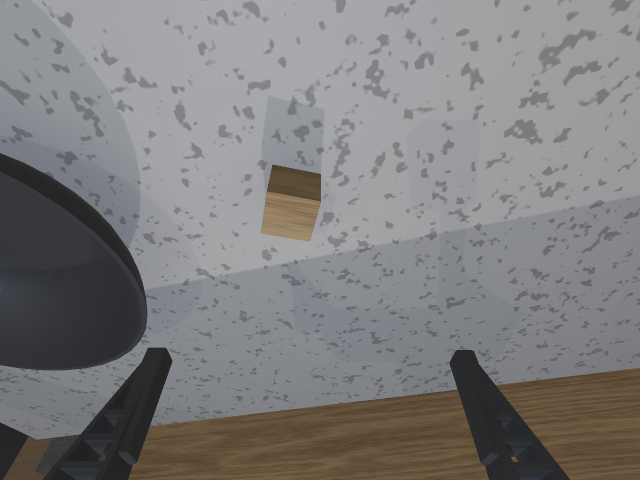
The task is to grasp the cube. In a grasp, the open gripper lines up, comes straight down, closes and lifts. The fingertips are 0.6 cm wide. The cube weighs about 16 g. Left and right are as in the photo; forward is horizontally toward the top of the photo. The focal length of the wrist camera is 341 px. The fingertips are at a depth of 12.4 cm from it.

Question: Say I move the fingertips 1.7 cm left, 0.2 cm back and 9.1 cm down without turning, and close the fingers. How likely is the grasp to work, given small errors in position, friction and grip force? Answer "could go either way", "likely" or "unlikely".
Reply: could go either way
